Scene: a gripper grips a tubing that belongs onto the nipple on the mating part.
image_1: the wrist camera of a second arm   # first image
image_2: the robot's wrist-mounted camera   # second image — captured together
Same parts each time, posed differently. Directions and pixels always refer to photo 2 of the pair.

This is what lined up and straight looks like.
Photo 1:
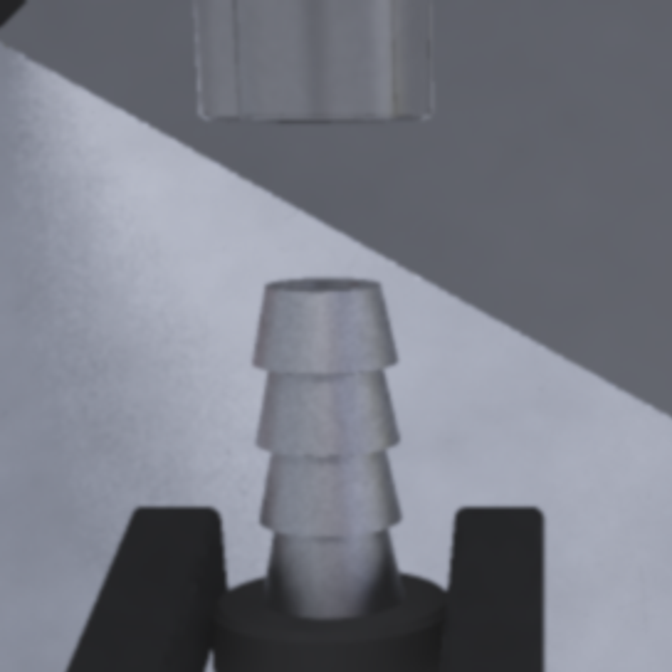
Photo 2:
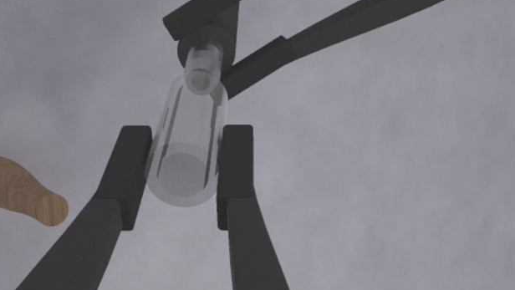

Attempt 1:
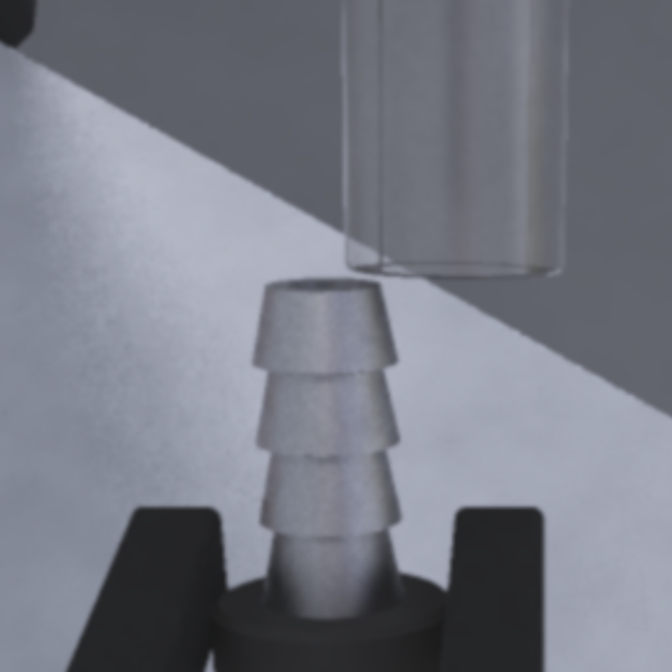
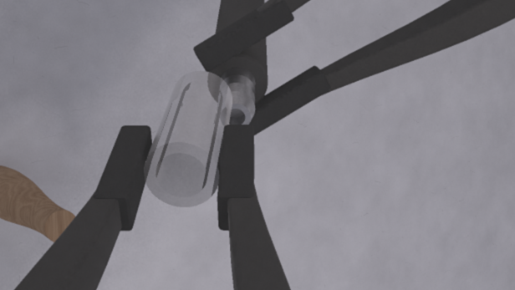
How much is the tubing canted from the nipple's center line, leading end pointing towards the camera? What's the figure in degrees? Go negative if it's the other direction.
0
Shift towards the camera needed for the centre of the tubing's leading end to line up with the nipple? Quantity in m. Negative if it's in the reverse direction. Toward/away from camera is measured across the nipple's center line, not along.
-0.0043
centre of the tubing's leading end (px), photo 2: [202, 98]
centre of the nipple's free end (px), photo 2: [235, 117]
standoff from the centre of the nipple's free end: 0.0004 m
